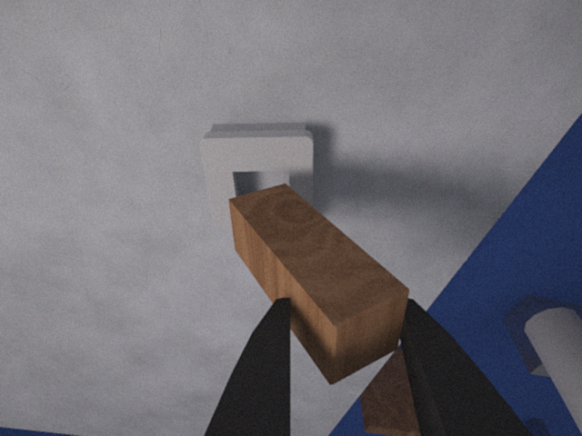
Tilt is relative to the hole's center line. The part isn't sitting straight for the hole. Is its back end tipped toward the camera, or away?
Toward
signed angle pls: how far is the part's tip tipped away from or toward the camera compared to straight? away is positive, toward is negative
+10°
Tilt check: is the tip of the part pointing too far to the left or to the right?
left
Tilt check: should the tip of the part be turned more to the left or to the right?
right
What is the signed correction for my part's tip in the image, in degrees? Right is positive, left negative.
28°
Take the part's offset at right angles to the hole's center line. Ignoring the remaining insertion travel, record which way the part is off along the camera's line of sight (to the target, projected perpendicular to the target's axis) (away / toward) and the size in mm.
Toward, 4.8 mm
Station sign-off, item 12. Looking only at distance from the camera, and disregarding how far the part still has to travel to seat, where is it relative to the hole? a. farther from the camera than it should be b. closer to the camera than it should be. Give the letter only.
b
